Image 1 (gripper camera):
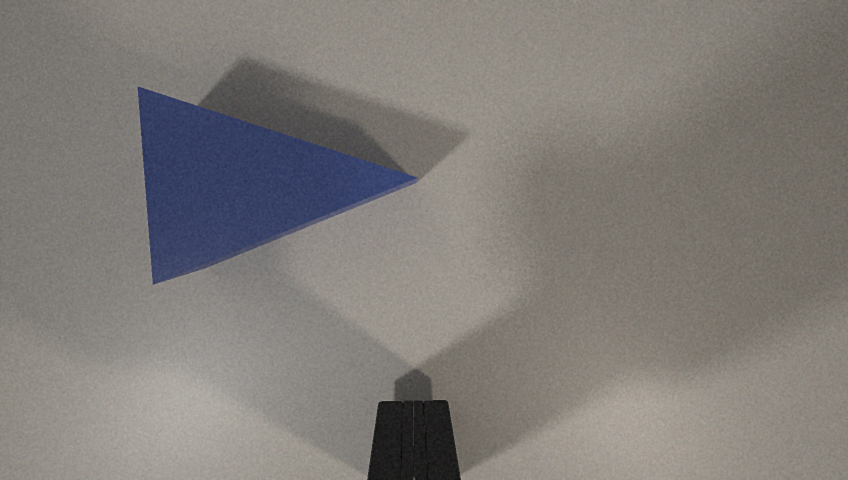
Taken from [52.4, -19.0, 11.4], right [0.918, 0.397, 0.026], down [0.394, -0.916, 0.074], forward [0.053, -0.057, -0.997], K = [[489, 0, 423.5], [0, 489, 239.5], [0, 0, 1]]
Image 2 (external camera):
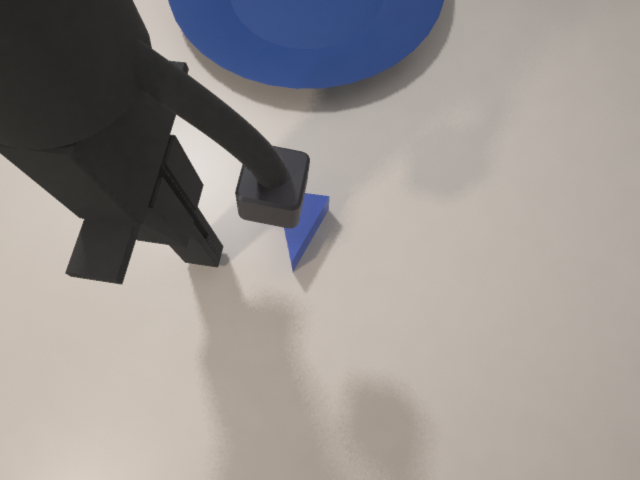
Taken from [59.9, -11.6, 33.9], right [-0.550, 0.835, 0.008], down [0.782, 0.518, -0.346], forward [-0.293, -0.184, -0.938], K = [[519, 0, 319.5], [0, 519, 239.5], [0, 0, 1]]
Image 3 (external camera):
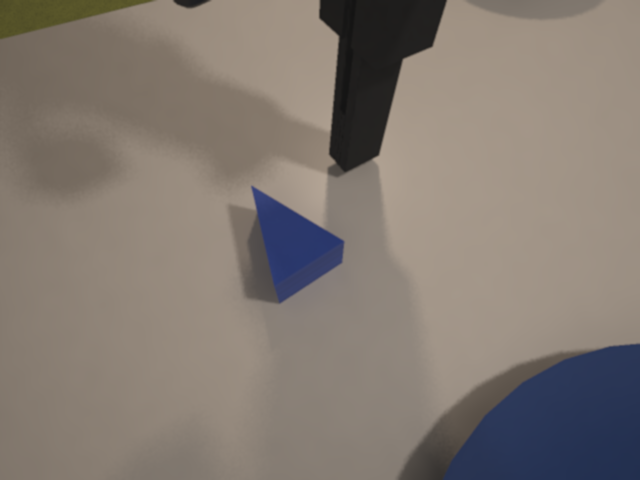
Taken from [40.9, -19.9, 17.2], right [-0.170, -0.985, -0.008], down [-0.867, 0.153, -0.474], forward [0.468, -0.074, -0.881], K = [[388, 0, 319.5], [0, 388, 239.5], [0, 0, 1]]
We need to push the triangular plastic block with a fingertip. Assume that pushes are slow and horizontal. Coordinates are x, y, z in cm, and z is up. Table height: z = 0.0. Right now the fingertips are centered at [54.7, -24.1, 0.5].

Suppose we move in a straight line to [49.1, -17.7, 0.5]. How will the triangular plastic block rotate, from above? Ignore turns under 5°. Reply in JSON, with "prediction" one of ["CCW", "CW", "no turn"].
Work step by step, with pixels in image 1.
The push goes from [413, 448] to [291, 88].
In image 1, it goes mostly up.
The center of mass is at [256, 186]. Projected to the push's height, it's at [265, 187].
The push's line passes right of the center of mass.
Pushing up, right of the center of mass, turns it counterclockwise.
Answer: {"prediction": "CCW"}
